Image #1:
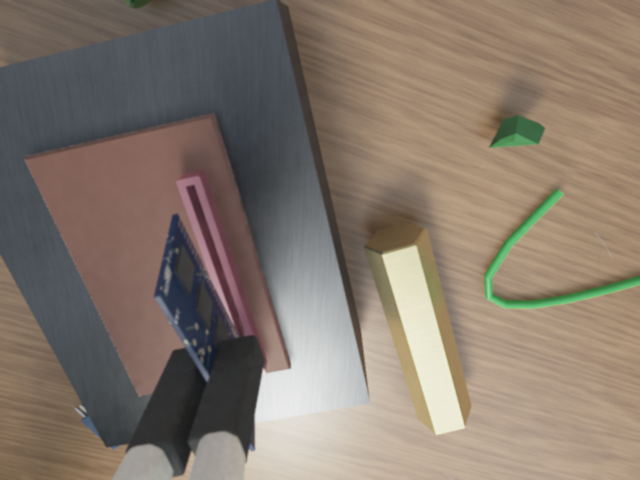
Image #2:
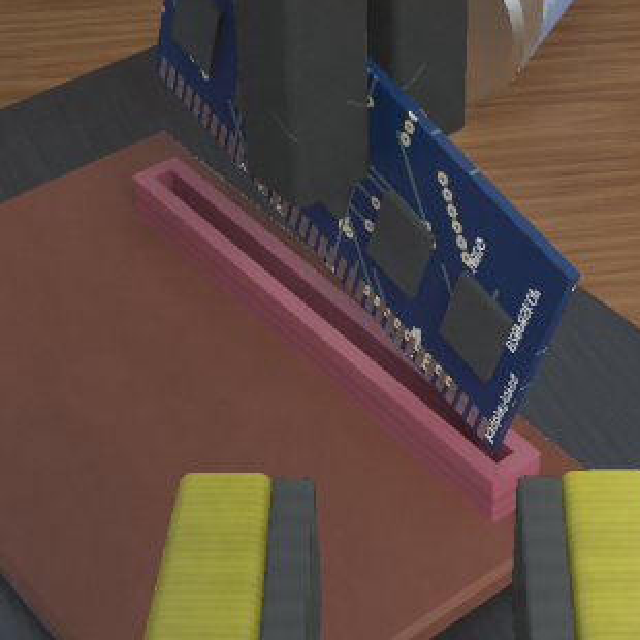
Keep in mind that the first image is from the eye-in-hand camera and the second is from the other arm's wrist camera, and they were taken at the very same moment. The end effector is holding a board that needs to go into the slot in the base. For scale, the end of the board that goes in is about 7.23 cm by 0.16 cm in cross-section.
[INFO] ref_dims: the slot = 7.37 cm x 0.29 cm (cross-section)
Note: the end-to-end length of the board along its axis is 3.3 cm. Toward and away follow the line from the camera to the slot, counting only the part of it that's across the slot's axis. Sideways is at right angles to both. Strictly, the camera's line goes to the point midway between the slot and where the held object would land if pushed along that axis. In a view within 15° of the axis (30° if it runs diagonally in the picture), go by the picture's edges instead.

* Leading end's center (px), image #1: [219, 301]
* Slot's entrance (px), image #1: [224, 286]
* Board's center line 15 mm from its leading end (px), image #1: [217, 337]
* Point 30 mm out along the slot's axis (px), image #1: [204, 338]
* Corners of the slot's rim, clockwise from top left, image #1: [185, 187], [194, 185], [257, 369], [250, 370]
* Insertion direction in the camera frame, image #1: [0.00, -0.41, 0.91]
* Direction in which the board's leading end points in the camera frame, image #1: [-0.12, -0.61, 0.78]
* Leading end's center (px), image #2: [315, 246]
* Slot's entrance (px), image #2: [316, 301]
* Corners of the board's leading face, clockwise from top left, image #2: [159, 77], [169, 74], [492, 437], [483, 443]
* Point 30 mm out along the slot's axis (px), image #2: [307, 114]
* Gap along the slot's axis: 9.6 mm
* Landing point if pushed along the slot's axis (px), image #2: [318, 302]
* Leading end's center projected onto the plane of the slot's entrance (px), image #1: [225, 286]
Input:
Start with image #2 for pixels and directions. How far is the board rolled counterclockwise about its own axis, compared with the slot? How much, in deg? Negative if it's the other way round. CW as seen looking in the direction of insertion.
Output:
0
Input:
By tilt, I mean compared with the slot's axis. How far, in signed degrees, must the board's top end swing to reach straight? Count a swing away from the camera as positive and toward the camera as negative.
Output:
+10°
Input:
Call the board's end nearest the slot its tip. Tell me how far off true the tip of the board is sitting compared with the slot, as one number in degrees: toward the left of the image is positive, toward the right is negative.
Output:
12°
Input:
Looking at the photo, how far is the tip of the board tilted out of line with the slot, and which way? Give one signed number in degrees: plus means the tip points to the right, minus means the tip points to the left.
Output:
-12°
